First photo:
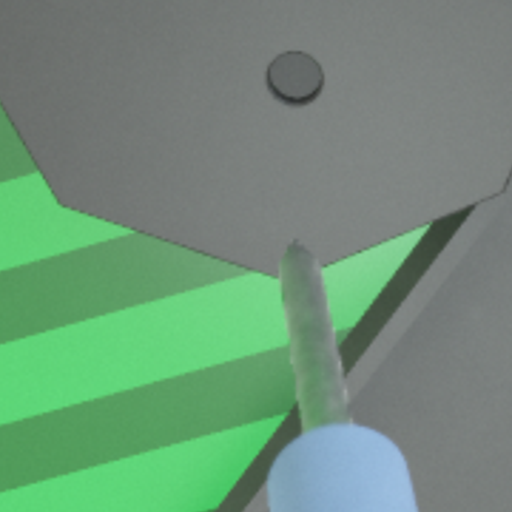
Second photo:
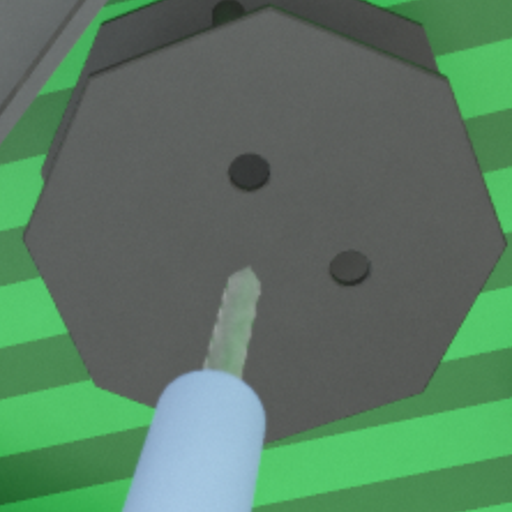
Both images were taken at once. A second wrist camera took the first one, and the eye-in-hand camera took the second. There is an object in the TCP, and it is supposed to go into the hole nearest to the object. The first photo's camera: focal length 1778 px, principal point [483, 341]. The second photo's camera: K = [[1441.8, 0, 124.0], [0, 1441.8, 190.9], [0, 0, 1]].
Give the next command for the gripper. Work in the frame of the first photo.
Swing the object's rear end 8° to the left and 3° nearer to the camera, pivoting on its tip. Shift the object 1.7 mm to the left and 2.8 mm nearer to the camera. Then slide it straight in.
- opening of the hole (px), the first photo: [294, 79]
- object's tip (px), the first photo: [294, 241]
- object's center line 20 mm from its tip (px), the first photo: [315, 359]
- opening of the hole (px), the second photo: [249, 173]
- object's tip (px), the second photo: [248, 268]
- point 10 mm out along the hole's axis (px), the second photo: [251, 203]
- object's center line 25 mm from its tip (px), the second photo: [224, 363]
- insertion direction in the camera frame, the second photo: [0.05, -0.39, 0.92]
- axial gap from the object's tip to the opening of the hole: 35.4 mm
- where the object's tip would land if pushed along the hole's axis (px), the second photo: [240, 152]
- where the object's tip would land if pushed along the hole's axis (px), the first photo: [308, 106]
